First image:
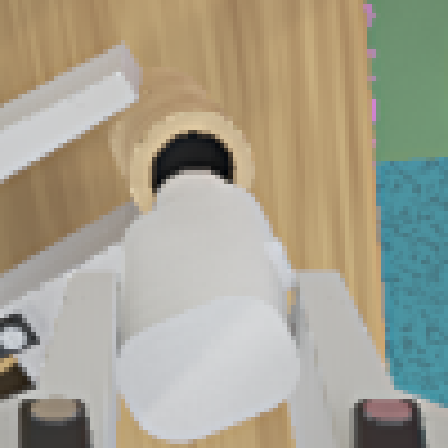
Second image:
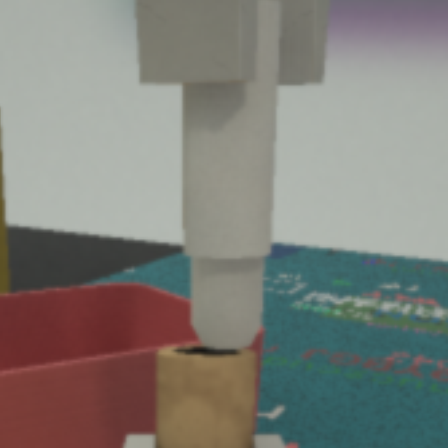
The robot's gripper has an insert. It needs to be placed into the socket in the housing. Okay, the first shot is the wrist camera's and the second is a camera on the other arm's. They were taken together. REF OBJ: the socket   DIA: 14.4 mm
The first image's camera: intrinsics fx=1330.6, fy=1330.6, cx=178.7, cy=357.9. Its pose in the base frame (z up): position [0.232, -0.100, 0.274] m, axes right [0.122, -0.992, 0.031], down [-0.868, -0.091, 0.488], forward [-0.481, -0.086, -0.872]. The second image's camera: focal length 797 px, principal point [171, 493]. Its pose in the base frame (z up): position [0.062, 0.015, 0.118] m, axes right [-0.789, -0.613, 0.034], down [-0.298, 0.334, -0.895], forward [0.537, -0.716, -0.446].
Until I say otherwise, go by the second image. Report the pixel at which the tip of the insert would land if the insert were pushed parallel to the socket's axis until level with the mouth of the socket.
[226, 352]
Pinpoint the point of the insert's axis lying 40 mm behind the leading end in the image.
[229, 129]
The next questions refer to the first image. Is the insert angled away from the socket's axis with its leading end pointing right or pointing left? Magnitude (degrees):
right, 9°
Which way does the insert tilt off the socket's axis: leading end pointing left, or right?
right
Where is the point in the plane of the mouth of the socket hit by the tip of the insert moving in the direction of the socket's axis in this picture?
[192, 201]
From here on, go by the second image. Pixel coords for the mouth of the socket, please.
[206, 351]
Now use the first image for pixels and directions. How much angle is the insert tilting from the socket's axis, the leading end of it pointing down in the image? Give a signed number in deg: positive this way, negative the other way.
-3
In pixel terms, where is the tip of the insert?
[194, 204]
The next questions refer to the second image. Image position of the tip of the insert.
[226, 342]
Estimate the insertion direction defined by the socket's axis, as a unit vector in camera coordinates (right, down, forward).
[-0.02, 0.96, 0.29]
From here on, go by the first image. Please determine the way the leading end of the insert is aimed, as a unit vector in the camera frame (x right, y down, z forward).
[-0.02, -0.45, 0.90]
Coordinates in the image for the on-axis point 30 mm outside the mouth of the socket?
[229, 230]
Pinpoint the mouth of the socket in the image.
[193, 174]
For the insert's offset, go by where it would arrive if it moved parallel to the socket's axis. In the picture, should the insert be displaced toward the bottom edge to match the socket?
No
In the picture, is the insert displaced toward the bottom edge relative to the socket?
Yes
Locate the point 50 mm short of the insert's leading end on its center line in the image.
[205, 337]
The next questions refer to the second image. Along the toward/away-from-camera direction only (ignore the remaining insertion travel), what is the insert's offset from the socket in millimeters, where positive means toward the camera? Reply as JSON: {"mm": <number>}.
{"mm": 2.2}
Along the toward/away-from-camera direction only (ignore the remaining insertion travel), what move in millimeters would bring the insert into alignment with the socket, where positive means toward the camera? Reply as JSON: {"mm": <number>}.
{"mm": -2.2}
